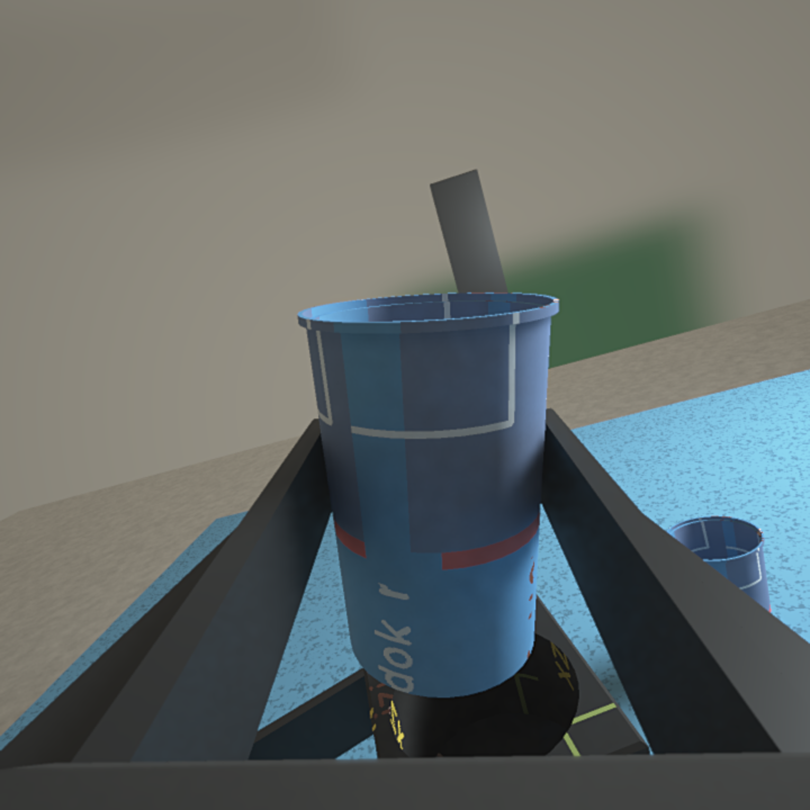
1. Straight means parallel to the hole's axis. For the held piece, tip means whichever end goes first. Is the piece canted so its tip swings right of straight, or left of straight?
Left
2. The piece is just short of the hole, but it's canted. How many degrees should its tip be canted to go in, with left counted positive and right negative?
-12°
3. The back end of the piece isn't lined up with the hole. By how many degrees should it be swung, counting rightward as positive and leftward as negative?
-12°
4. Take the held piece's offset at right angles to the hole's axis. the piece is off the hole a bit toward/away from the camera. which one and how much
away, 5.5 mm
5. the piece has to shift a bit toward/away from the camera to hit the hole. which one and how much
toward, 5.5 mm
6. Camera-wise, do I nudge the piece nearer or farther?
nearer
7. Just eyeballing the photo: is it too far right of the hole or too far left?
It's too far left.
